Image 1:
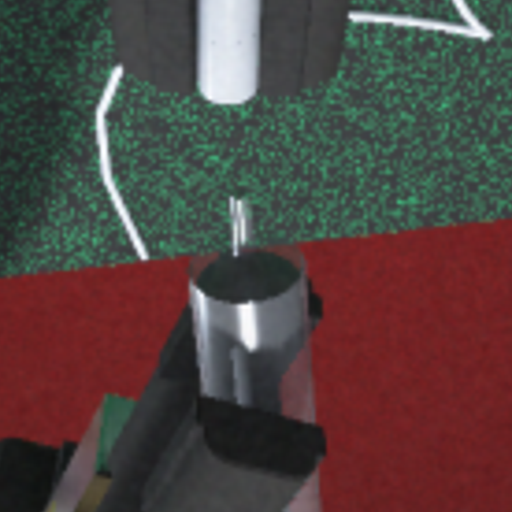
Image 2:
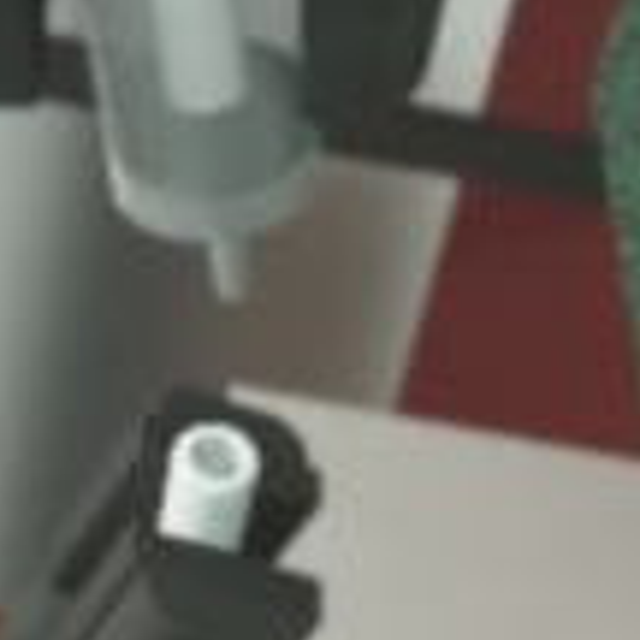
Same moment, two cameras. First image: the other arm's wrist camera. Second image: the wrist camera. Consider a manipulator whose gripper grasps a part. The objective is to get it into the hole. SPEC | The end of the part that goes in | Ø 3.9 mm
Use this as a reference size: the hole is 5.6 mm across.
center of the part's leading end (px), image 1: (239,194)
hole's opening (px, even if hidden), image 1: (228,85)
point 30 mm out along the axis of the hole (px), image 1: (225,220)
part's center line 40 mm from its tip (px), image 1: (257,388)
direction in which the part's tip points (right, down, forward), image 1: [-0.07, -0.88, -0.47]
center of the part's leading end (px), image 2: (236,289)
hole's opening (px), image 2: (217,456)
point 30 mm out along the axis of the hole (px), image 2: (261,248)
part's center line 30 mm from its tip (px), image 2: (196,23)
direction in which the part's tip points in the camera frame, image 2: [0.12, 0.85, 0.52]
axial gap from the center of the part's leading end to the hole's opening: 22.0 mm
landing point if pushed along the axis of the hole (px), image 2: (206,438)
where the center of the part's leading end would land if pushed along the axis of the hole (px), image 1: (243,92)
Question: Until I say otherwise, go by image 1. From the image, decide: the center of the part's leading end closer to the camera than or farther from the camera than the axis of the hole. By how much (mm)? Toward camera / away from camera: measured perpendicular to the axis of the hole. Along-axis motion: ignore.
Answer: closer, 1.2 mm
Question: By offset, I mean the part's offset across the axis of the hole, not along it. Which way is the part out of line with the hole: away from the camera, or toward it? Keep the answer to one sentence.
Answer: It is out of line toward the camera.
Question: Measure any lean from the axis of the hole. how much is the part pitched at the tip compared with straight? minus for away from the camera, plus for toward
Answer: -15°
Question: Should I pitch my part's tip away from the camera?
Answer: No.
